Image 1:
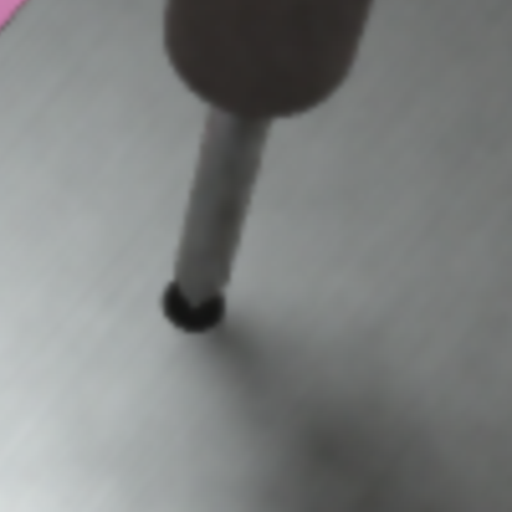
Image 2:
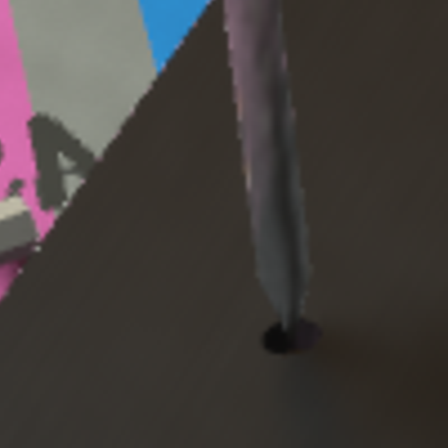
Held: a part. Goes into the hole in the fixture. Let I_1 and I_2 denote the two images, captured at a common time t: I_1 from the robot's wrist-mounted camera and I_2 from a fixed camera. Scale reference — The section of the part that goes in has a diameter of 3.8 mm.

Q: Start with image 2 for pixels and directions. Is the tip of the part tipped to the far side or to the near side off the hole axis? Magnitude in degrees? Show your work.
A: If it were straight, the part would be seen about 53° from end-on
It's seen about 54° from end-on
Its top leans 54 - 53 = 1° to the far side, so its tip points to the near side
Answer: 1° to the near side
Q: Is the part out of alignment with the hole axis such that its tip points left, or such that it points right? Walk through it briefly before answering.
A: Tip at [292, 336]
20 mm back along its center line: [265, 112]
If it were straight, that would be at [253, 115]
The difference has a component of 11.9 px right
At about 14.26 px/mm, that's 11.9 / 14.26 = 0.8 mm
Its top leans asin(0.8 / 20) = 2° that way, so its tip points left
Answer: left
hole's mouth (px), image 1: [193, 303]
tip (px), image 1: [193, 304]
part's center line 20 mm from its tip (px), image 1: [224, 181]
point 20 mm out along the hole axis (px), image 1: [210, 179]
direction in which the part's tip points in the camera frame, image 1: [0.00, 0.40, 0.92]
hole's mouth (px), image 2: [291, 336]
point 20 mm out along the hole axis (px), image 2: [253, 115]
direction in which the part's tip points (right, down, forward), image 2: [-0.02, 0.83, 0.55]
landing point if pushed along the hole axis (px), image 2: [292, 337]
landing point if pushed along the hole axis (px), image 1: [193, 305]
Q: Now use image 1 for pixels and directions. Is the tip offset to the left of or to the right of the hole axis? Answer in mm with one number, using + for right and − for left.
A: 0.0
